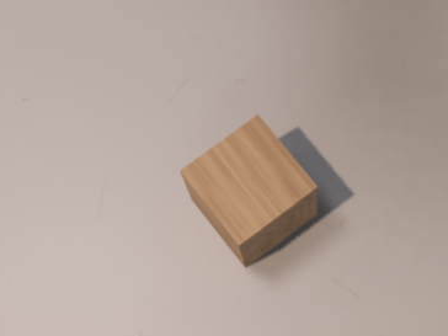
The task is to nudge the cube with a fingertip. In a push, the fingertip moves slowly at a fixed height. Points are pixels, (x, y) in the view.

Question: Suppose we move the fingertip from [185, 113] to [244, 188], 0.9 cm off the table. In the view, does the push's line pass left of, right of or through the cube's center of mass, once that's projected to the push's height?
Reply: Through it

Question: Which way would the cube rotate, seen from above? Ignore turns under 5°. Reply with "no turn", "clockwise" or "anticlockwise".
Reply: no turn
